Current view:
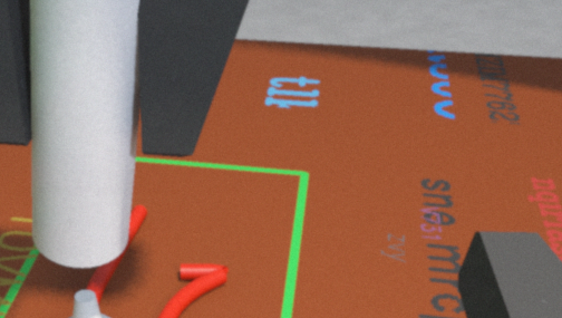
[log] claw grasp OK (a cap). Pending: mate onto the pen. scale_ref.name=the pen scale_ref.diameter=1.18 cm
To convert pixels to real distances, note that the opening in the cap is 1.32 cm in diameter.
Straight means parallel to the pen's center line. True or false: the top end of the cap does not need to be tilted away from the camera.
False
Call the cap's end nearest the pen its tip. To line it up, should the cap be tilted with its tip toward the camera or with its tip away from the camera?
Tilt it 9.3° with its tip toward the camera.
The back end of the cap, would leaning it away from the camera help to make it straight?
Yes
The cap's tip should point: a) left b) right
b
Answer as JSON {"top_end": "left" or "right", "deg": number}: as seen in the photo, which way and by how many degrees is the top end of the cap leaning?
{"top_end": "right", "deg": 4.9}
